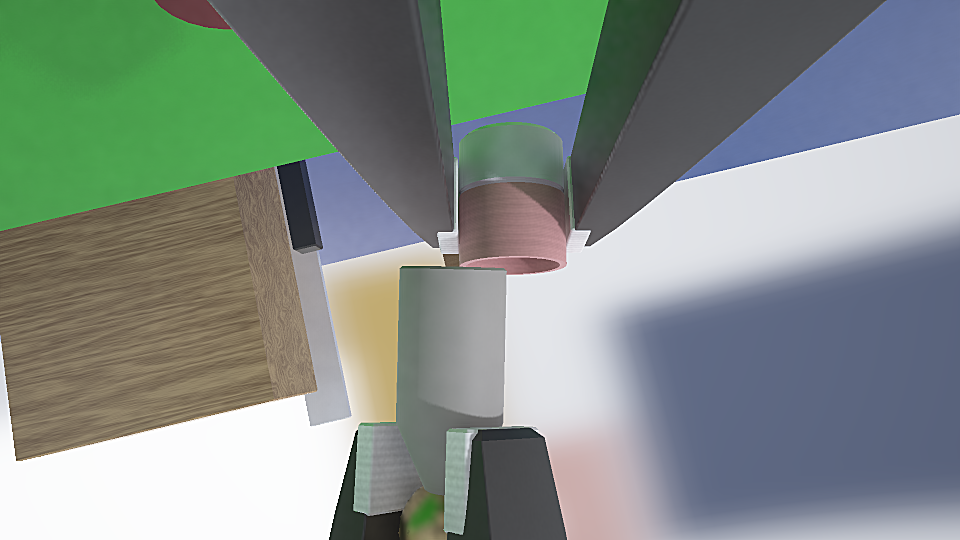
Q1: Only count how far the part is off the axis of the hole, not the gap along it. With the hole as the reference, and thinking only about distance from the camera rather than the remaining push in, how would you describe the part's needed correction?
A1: Further from the camera
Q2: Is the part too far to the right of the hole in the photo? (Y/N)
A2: N
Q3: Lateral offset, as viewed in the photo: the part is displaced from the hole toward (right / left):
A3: Left
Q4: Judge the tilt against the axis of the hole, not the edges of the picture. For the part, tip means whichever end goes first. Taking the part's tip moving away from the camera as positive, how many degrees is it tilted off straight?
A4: -9°
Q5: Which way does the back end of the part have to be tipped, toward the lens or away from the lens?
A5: Toward the lens
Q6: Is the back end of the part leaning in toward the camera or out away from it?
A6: away
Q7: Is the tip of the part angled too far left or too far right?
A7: Too far right
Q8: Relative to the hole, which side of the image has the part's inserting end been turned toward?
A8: Right
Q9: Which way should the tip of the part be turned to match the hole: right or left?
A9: Left
